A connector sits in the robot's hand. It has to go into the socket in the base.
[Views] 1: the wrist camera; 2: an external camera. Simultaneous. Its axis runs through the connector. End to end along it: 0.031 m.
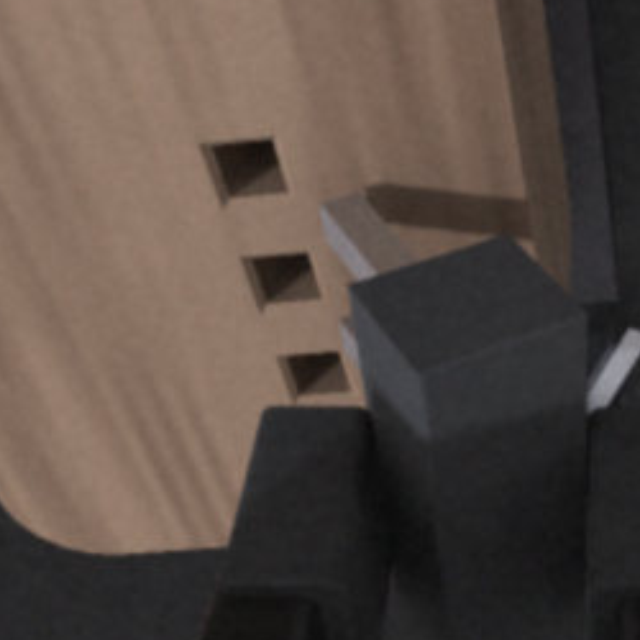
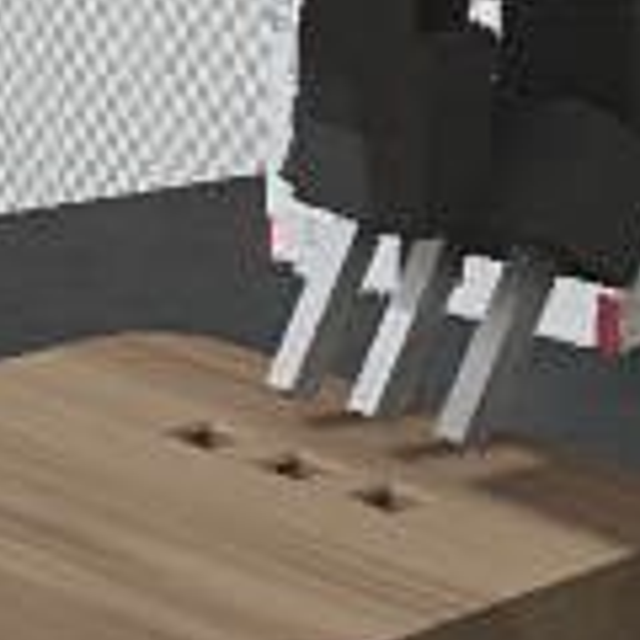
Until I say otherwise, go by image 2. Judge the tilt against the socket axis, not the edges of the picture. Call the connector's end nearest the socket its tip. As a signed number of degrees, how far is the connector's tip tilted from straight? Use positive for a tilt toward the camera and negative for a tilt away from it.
+23°
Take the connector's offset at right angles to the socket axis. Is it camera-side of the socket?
No.
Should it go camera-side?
Yes.
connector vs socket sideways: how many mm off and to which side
6.8 mm, right
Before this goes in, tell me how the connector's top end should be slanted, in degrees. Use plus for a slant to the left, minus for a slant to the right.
+20°
